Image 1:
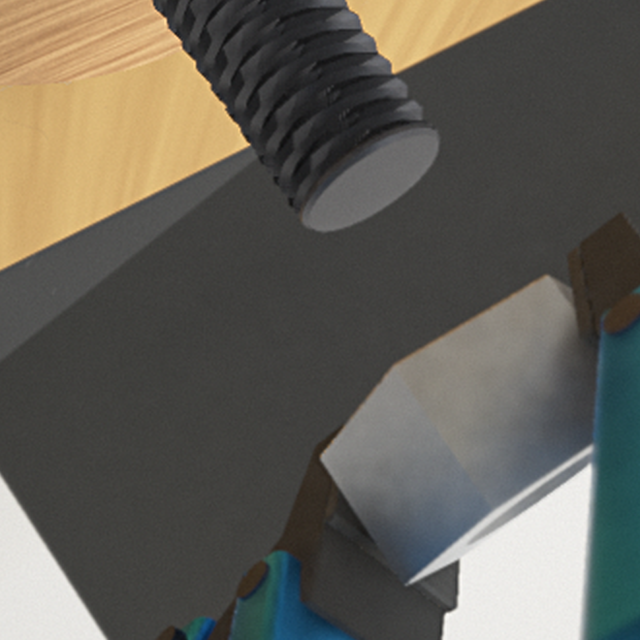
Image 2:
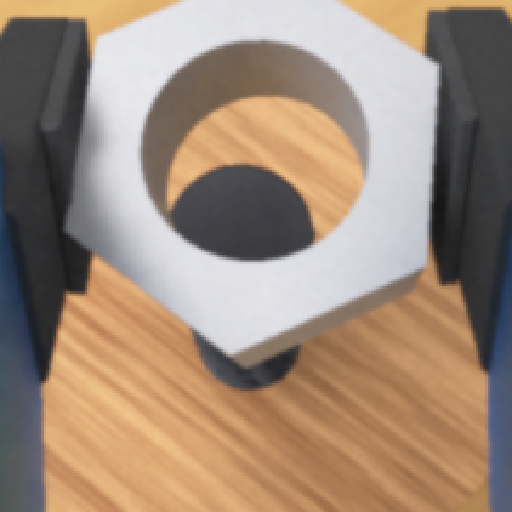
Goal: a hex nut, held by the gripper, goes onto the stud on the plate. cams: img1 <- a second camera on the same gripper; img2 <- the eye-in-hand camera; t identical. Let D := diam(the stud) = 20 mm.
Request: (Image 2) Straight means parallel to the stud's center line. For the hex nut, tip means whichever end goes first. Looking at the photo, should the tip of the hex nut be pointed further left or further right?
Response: It should be pointed further left.

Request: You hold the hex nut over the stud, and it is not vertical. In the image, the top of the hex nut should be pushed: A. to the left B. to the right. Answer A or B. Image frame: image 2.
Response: B

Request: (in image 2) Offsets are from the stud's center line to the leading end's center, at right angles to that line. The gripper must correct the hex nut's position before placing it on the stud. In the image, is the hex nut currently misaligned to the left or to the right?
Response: To the right

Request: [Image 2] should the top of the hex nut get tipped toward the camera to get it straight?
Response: no

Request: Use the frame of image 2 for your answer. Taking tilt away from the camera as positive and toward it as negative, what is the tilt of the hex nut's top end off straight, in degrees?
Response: -6°

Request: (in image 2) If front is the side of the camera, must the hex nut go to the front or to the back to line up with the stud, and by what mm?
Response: To the back, 3.0 mm.

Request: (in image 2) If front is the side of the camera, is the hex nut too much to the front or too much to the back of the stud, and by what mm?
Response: Too much to the front, 3.0 mm.
